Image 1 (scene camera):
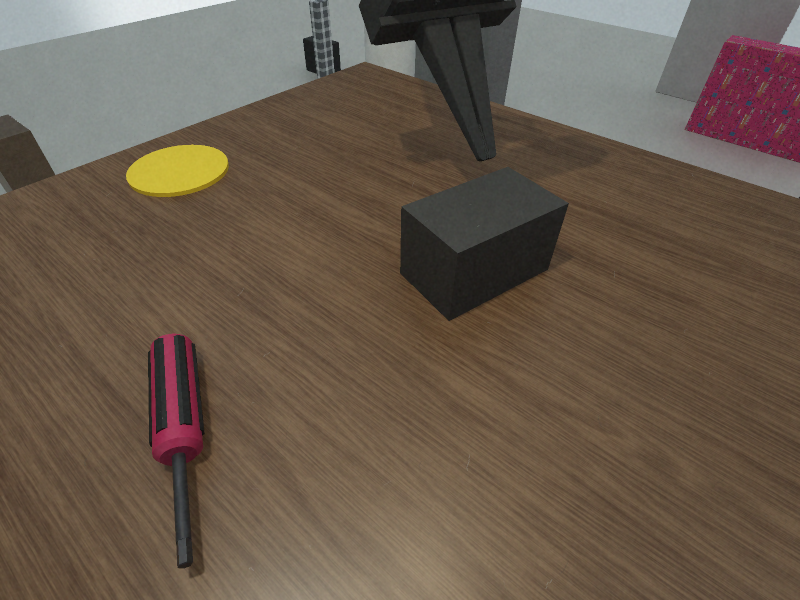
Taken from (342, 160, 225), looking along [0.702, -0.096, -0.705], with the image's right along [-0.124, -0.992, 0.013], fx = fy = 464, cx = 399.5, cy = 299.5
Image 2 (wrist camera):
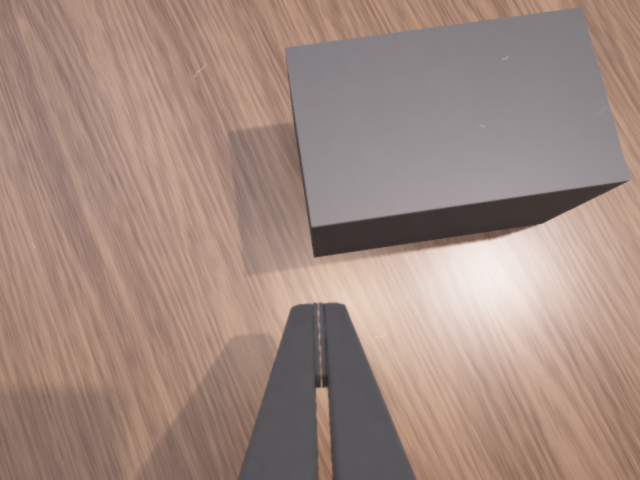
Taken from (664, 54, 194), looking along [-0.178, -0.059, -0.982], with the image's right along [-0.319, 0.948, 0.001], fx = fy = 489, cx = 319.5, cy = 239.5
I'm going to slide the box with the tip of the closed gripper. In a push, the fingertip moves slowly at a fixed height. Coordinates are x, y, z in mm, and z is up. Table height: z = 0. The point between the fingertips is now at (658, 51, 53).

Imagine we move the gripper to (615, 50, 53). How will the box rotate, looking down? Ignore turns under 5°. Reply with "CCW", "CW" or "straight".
CW

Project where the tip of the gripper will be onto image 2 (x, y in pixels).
(359, 171)

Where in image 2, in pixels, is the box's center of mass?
(431, 147)
